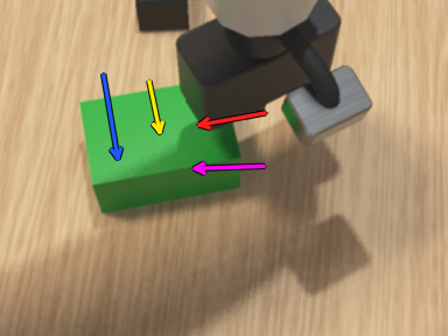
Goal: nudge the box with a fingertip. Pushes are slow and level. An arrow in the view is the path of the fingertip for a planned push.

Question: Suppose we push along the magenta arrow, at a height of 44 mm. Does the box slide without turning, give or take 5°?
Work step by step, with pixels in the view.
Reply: The push goes from (263, 166) to (194, 168).
In the view, it goes mostly left.
The center of mass is at (161, 146). Projected to the push's height, it's at (160, 137).
The push's line passes below the center of mass.
Pushing left, below the center of mass, turns it clockwise.
Answer: No
